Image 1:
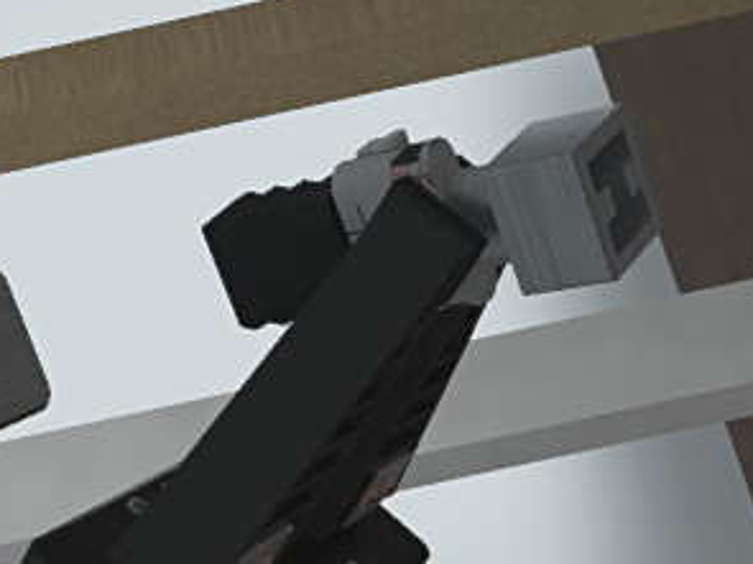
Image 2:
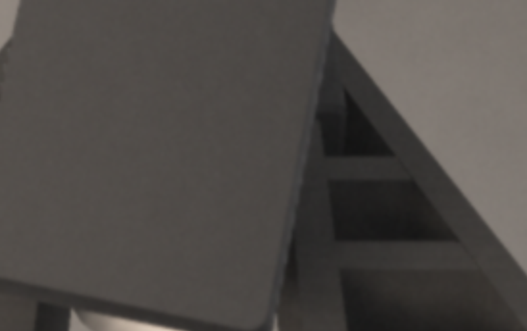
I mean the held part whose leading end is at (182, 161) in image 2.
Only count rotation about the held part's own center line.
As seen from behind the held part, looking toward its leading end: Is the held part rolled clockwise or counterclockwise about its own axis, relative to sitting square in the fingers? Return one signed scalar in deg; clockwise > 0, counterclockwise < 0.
11
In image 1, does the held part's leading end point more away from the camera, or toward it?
Toward
